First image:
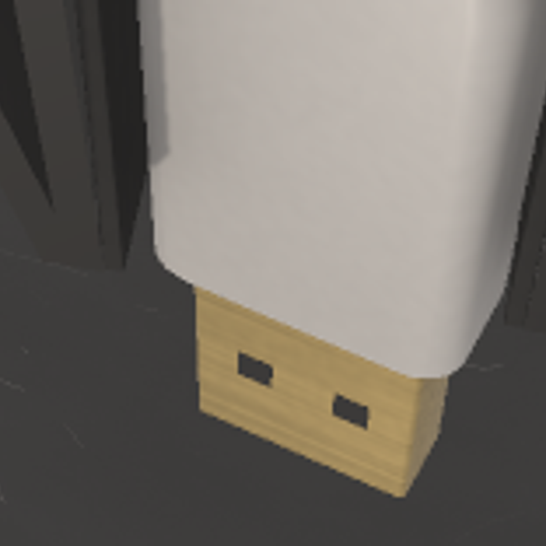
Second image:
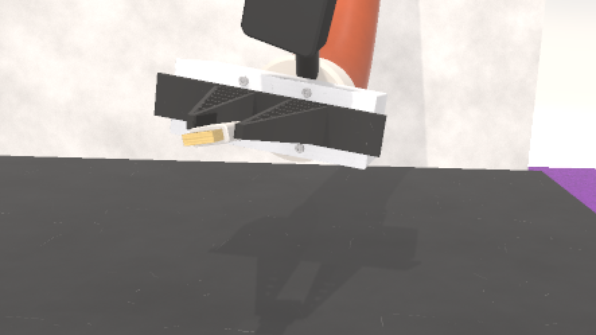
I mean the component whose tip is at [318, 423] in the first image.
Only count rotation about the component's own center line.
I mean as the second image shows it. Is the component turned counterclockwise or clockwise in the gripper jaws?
Counterclockwise
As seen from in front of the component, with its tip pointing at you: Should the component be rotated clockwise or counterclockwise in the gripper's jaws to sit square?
Clockwise
